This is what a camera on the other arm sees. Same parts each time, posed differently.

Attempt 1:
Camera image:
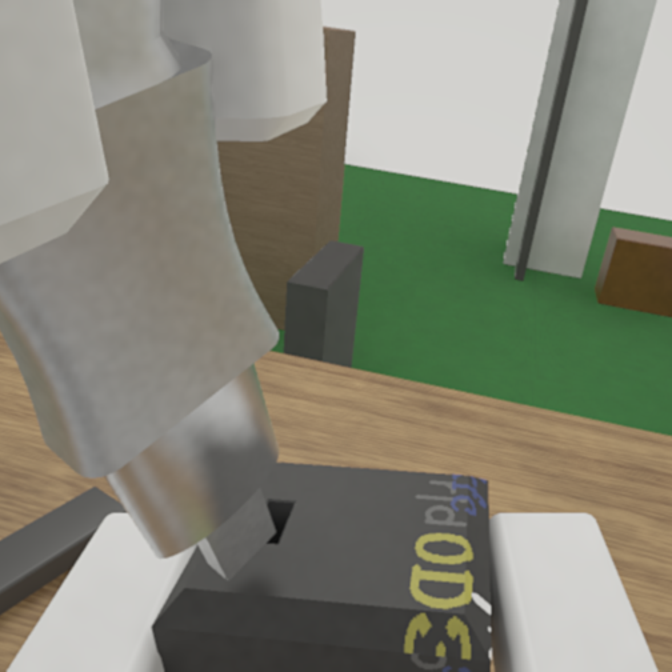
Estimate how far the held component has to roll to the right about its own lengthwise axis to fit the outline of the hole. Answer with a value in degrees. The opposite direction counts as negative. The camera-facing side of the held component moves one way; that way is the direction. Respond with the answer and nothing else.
31
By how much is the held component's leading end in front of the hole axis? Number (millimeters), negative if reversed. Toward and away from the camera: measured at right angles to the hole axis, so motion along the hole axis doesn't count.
6
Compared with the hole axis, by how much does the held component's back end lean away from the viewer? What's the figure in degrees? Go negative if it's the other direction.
-17
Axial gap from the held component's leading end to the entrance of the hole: 3 mm

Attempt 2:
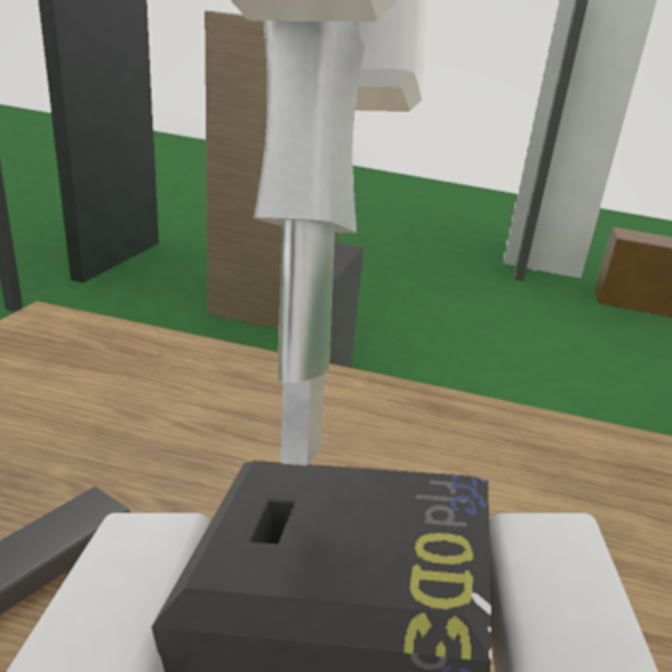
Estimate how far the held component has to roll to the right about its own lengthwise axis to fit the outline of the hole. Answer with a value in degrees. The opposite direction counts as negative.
0
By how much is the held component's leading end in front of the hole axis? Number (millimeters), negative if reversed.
-1
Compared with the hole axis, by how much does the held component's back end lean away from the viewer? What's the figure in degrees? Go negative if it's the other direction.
19
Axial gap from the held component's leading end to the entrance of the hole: 7 mm

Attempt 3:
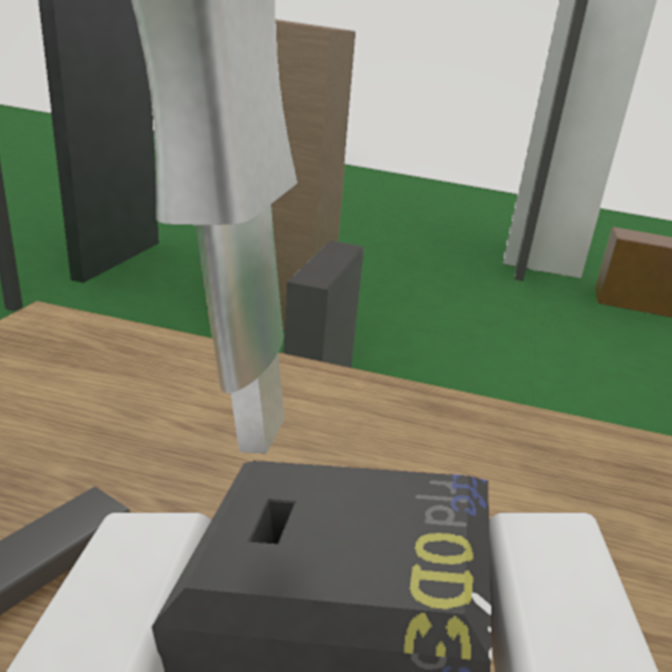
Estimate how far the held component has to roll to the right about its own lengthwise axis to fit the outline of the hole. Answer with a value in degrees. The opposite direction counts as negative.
0
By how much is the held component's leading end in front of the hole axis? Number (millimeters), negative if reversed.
0
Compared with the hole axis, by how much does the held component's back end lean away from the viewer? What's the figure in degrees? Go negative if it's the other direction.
0
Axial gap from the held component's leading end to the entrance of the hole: 10 mm

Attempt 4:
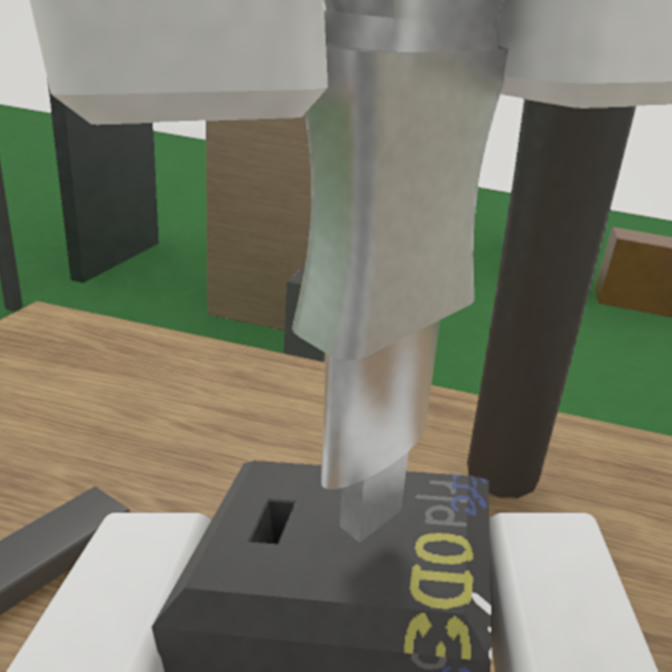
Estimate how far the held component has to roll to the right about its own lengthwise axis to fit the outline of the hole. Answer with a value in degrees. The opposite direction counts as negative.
35
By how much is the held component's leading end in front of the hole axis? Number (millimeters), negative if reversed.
5
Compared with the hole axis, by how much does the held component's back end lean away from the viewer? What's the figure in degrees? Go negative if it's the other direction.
-6
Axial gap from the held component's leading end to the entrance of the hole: 3 mm

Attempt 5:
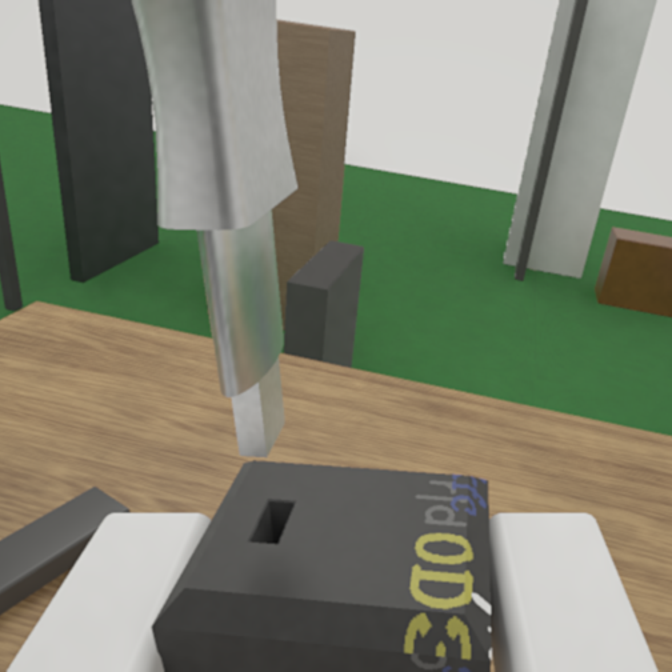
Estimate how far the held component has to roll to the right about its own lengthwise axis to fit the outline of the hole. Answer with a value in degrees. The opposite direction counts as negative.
0
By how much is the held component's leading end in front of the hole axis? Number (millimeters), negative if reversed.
0
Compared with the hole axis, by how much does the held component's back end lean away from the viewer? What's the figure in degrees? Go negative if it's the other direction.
0
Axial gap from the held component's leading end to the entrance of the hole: 10 mm

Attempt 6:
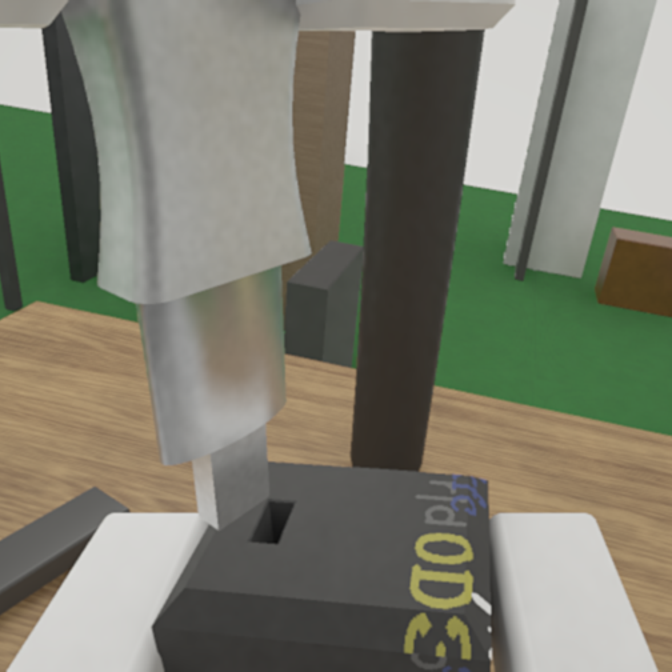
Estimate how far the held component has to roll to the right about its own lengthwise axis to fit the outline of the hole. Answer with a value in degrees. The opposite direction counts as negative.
30
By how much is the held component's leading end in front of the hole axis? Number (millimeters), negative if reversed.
5
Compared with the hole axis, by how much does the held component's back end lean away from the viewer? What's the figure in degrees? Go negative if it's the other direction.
-1
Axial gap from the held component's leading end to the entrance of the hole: 7 mm

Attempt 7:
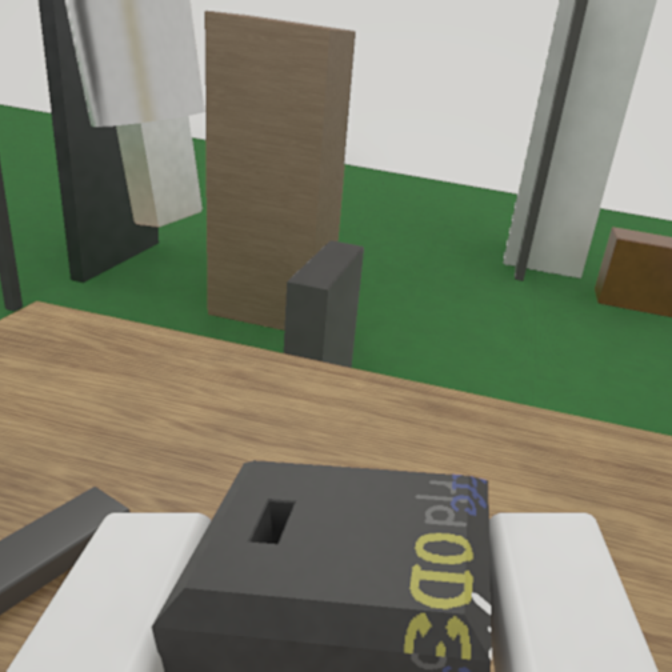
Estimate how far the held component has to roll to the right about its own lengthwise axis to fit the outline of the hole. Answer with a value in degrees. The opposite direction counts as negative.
15
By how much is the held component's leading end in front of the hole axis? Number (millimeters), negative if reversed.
-7
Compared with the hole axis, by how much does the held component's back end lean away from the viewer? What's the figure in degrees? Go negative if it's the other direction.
0
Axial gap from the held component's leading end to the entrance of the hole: 29 mm

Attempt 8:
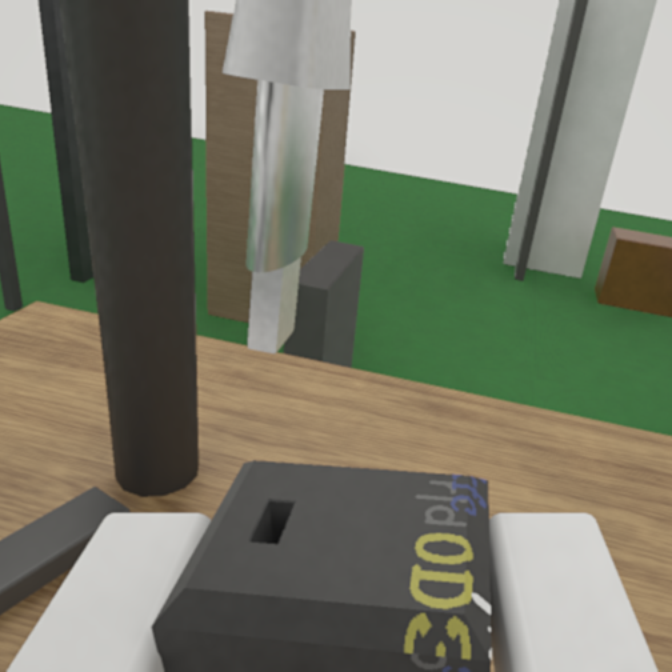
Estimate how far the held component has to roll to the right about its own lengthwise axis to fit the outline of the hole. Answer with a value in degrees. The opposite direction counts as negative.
0
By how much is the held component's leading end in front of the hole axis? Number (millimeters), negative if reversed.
-3
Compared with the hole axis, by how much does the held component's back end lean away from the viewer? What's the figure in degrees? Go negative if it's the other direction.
0
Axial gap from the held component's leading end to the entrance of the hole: 19 mm
